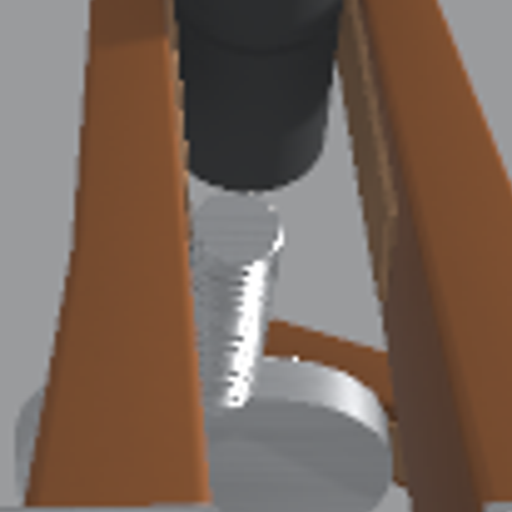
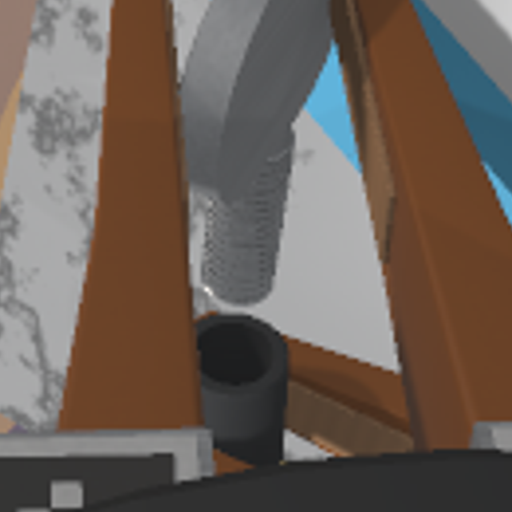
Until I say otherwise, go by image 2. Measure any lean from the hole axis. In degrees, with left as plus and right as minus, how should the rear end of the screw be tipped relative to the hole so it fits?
+4°
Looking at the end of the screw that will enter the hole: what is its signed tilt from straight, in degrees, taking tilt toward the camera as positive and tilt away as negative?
2°
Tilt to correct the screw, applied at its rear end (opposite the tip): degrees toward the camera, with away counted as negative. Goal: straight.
2°
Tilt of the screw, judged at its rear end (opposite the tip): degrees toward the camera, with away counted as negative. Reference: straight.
-2°
